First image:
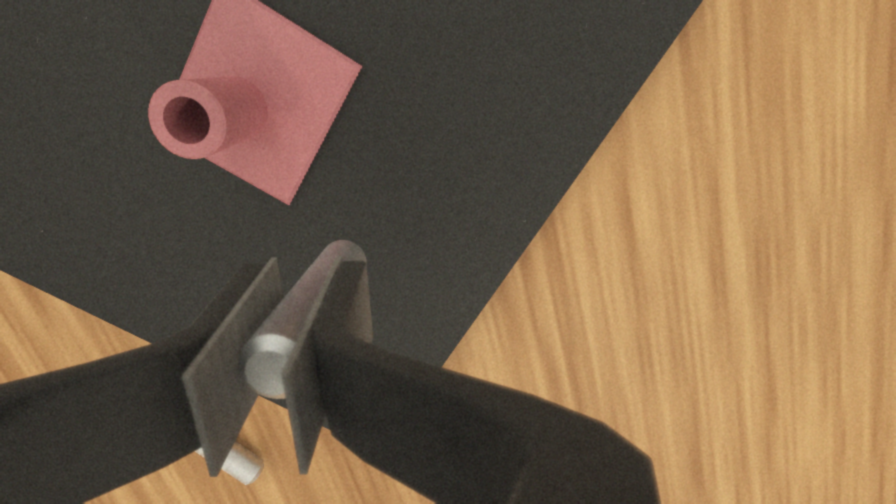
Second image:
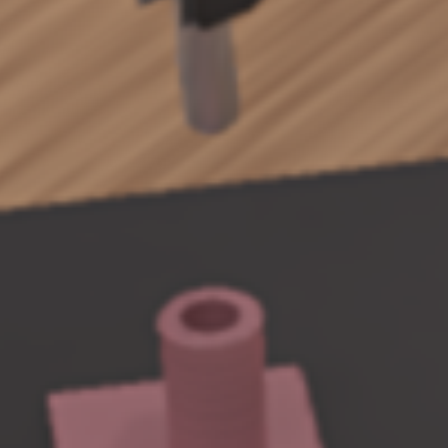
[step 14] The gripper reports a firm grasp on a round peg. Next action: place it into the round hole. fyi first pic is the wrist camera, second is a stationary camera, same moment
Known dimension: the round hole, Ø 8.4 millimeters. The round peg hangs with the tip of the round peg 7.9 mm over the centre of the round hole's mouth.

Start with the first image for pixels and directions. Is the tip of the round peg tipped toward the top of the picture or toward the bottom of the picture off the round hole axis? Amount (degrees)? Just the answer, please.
down, 3°
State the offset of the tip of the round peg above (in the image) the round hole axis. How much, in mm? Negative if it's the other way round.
-24
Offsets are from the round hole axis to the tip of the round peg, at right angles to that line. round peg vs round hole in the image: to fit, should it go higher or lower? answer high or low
high
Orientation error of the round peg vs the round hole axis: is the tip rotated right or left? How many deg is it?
right, 1°
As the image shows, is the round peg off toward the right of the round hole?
Yes
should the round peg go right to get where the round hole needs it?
no
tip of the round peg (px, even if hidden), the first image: [345, 259]
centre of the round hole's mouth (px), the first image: [186, 120]
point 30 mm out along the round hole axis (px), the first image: [71, 147]
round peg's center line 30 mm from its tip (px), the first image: [295, 335]
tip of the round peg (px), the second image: [212, 123]
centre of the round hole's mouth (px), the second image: [210, 315]
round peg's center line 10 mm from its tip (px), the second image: [207, 63]
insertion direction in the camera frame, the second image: [0.10, 0.79, 0.61]
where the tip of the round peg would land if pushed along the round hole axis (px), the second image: [215, 171]
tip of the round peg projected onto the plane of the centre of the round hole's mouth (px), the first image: [353, 244]
